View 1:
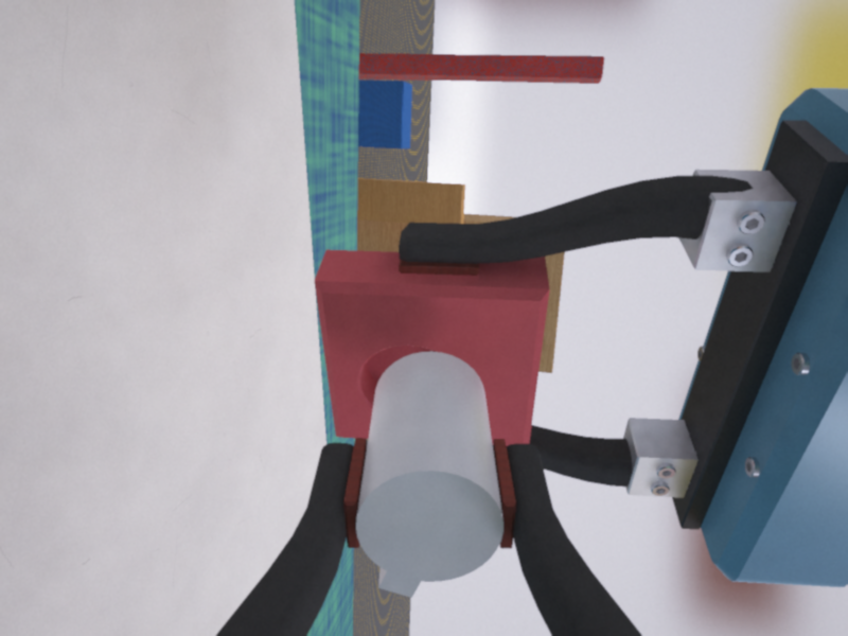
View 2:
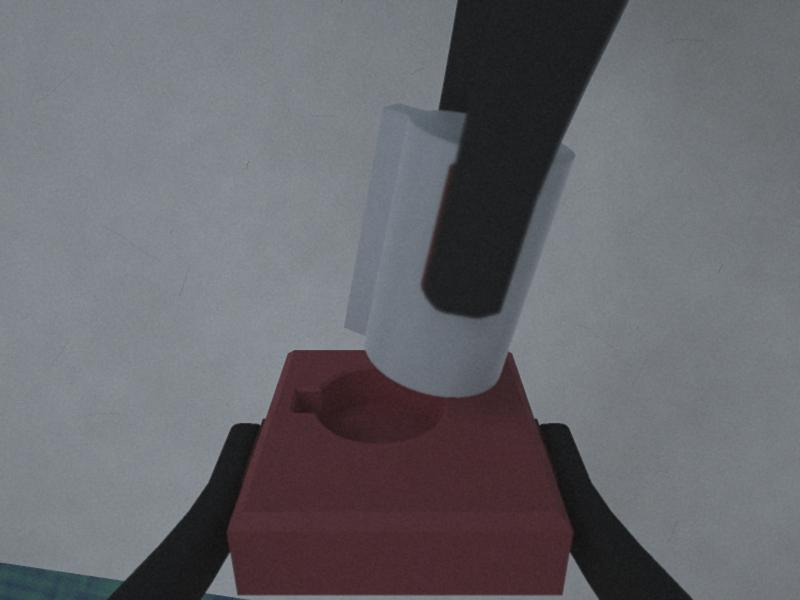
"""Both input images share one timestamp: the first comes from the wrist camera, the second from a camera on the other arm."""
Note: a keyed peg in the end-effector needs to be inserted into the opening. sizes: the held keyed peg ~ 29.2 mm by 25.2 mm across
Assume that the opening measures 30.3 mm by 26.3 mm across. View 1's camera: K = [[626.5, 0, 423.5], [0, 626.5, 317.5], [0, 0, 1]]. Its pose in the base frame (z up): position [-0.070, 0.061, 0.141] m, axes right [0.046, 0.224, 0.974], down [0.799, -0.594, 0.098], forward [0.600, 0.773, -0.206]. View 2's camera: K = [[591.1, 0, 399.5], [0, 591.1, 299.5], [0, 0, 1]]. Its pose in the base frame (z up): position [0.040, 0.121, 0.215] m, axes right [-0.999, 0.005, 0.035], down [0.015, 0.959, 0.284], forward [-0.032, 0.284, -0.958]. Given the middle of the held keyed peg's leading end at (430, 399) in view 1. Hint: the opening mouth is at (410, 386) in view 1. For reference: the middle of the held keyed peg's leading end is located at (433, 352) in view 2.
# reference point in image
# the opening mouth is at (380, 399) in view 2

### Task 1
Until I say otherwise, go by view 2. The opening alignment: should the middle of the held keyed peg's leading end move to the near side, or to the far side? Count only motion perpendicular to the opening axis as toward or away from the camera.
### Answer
Far side

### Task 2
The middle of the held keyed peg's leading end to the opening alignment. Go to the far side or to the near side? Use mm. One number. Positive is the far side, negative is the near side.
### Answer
6.0

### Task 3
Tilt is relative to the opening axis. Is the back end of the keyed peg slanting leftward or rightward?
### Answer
It slants rightward.

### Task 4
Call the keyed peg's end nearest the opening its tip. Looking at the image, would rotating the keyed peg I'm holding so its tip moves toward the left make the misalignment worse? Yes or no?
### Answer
Yes

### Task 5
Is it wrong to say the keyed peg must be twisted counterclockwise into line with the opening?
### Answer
No

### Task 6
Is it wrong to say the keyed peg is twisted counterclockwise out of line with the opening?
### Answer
Yes

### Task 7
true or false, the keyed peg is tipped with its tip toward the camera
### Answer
false
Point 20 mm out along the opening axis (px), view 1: (402, 446)
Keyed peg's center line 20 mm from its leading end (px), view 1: (429, 455)
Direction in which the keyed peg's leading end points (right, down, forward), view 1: [0.01, -0.44, 0.90]
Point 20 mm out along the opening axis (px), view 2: (379, 310)
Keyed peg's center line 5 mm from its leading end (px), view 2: (439, 329)
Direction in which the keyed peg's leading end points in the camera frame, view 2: [-0.19, 0.86, 0.48]
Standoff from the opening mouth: 14.5 mm
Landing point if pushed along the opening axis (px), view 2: (431, 417)
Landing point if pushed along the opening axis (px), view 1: (434, 358)

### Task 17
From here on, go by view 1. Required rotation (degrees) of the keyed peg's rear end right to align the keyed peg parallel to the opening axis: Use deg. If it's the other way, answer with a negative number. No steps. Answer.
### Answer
-3
